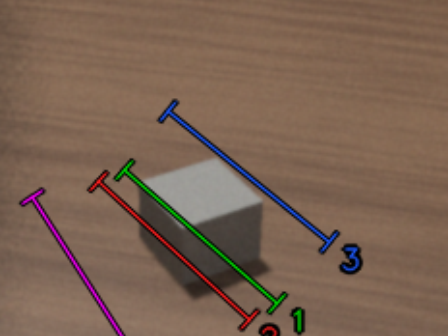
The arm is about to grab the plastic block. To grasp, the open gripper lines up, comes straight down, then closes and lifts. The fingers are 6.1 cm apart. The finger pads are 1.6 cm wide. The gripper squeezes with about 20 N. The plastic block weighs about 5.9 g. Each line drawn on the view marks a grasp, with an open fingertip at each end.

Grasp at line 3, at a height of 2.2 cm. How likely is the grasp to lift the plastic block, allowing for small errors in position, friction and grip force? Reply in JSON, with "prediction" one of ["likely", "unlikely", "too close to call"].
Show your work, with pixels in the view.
Open fingertips: (168, 111) and (329, 242)
Way in: clear.
Between the pads: nothing. They close 0.7 cm short of it.
Answer: {"prediction": "unlikely"}
